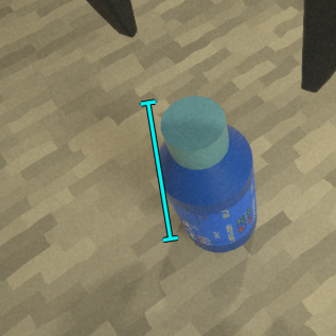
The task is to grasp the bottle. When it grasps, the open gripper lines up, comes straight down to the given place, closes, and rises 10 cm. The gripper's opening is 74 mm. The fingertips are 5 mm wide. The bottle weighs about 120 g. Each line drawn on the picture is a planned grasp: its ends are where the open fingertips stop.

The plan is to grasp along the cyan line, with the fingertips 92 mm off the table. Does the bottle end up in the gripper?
No
